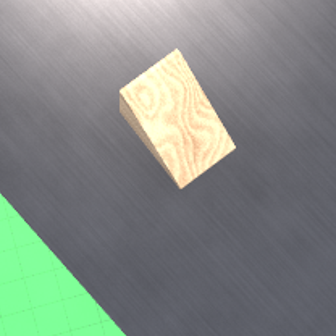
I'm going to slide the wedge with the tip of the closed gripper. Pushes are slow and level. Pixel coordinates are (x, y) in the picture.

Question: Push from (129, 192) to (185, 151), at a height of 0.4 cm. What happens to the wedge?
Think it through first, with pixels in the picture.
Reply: In the picture, it goes mostly right.
The center of mass is at (169, 112). Projected to the push's height, it's at (168, 116).
The push's line passes below the center of mass.
Pushing right, below the center of mass, turns it counterclockwise.
Answer: It slides, and turns counterclockwise by about 40° (seen from above).
